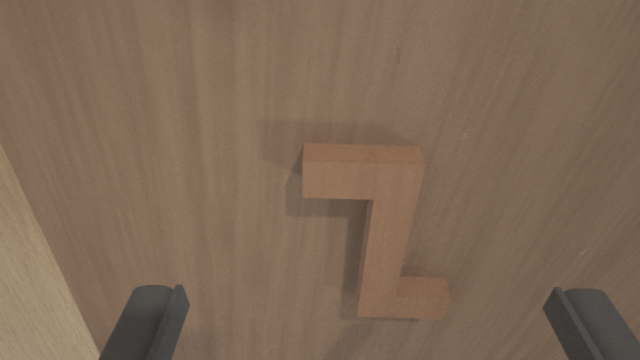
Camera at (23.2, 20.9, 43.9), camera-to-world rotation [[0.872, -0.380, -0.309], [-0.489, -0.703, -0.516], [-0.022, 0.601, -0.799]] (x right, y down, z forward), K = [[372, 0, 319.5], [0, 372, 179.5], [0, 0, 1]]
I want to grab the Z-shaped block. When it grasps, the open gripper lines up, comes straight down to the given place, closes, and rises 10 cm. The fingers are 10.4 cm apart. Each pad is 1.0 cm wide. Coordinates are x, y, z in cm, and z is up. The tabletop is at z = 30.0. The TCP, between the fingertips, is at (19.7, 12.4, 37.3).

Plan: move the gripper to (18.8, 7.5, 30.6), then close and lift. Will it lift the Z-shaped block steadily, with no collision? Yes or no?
Yes

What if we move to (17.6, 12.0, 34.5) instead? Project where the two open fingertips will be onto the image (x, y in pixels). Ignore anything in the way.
(174, 253) and (451, 254)

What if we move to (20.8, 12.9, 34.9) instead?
(224, 213) and (545, 214)
